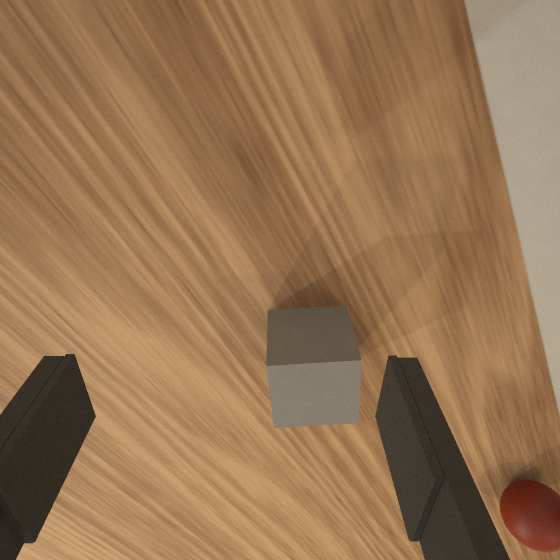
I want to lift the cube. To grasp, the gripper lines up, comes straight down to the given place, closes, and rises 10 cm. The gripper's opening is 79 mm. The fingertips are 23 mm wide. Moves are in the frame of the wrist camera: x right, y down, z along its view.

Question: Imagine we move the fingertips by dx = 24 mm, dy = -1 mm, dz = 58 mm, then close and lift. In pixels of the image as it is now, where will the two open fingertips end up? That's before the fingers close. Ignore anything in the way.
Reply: (214, 345) and (402, 346)

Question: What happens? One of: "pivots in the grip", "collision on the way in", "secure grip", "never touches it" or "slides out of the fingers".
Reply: secure grip

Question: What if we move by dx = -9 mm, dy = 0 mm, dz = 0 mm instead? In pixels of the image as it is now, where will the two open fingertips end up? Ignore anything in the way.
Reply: (51, 386) and (345, 386)

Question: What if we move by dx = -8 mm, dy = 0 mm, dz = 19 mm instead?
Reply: (90, 369) and (338, 370)

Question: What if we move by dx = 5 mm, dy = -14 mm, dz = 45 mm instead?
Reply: (159, 317) and (364, 318)

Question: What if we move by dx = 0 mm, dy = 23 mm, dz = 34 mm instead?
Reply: (134, 425) and (356, 425)
